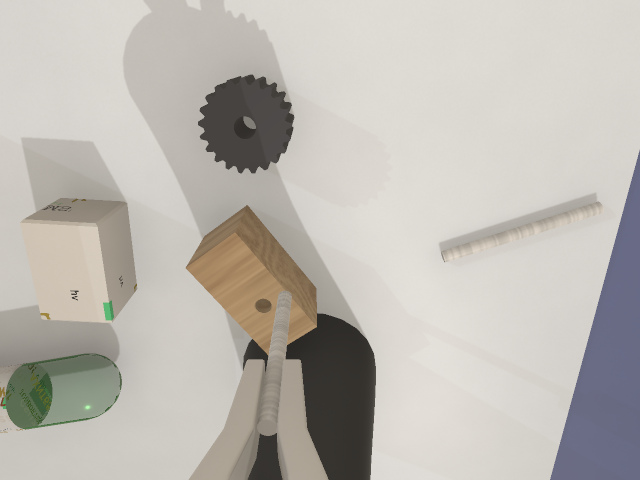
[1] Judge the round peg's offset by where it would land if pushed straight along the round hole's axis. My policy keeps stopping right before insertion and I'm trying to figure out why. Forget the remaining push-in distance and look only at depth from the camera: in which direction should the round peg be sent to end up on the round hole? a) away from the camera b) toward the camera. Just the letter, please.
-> a
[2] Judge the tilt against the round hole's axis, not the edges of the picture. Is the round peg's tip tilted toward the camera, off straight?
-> No.
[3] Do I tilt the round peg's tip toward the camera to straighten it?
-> Yes.
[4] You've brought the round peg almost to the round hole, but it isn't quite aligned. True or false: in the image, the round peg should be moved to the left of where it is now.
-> True
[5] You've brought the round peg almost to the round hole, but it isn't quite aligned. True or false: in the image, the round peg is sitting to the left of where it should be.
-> False
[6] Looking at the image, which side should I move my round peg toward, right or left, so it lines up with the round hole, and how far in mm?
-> Left, 7.2 mm
